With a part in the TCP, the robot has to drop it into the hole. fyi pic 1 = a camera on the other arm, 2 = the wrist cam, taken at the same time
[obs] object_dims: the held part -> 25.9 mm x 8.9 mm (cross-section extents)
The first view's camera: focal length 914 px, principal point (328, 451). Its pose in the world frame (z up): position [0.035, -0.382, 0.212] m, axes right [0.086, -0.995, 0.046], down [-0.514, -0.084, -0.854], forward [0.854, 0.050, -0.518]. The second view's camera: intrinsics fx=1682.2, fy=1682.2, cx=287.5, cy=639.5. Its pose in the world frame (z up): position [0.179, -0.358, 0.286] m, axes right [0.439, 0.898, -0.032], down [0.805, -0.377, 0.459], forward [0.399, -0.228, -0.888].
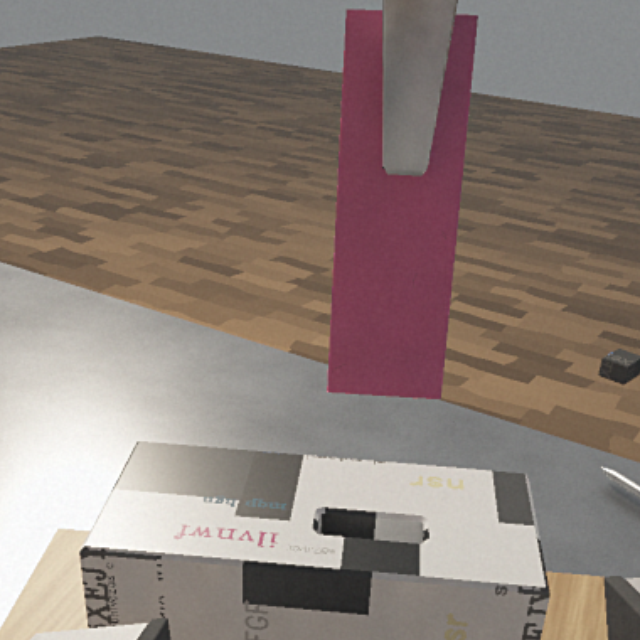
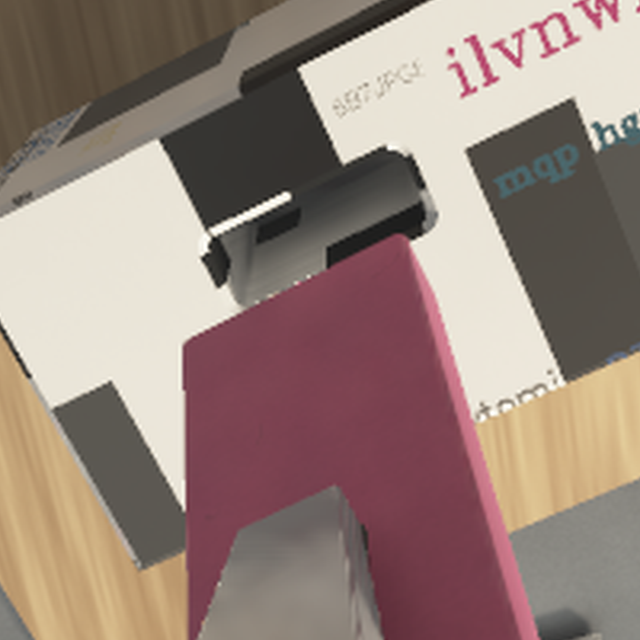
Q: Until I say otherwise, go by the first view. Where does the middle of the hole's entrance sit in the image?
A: (371, 524)
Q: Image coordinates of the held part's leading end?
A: (383, 390)
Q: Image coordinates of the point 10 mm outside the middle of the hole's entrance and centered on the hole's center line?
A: (373, 491)
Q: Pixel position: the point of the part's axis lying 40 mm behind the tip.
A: (396, 211)
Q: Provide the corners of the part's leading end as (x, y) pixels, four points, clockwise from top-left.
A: (328, 381), (439, 388), (441, 399), (326, 392)
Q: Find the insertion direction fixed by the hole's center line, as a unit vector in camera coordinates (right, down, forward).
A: [-0.05, 0.85, 0.52]
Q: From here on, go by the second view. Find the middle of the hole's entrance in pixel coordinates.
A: (317, 232)
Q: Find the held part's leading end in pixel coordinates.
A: (308, 322)
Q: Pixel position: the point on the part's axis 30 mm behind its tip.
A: (331, 469)
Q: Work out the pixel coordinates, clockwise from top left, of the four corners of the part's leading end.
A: (178, 343), (402, 230), (438, 301), (219, 409)
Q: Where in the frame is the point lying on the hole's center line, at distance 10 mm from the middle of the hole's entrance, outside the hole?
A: (315, 252)
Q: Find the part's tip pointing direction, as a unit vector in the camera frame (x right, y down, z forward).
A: [-0.06, -0.59, 0.80]
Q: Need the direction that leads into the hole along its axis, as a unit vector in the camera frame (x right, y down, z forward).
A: [0.03, -0.46, 0.89]
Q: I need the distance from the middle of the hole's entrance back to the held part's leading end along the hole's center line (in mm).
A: 38.0 mm
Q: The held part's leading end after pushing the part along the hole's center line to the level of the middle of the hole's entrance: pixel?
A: (315, 233)
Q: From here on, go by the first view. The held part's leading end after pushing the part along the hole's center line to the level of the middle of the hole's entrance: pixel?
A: (372, 525)
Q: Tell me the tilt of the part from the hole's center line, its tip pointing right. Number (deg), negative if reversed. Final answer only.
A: 1
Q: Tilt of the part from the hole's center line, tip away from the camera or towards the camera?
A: Towards
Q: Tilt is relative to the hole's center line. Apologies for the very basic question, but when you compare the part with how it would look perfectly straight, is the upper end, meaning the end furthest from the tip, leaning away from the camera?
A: Yes
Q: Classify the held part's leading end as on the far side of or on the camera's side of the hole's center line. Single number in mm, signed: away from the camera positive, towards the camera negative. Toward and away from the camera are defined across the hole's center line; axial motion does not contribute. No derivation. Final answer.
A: 0.0
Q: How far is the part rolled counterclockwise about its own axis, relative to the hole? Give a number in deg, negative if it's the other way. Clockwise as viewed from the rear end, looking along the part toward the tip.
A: 1
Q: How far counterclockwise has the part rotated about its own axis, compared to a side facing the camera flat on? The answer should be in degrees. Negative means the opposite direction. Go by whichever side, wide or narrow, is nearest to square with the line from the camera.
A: 1
